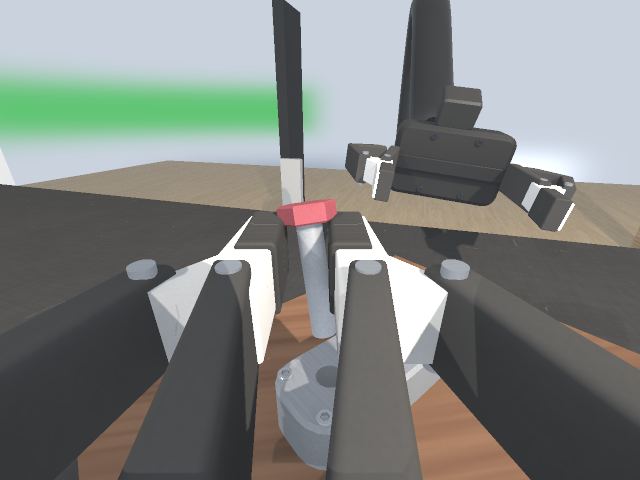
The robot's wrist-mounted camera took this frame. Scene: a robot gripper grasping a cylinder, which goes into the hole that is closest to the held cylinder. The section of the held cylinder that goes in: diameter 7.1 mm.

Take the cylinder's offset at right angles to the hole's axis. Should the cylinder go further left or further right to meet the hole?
right
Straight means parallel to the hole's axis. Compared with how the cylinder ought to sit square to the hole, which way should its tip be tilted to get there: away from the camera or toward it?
Away from the camera
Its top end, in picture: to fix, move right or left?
right
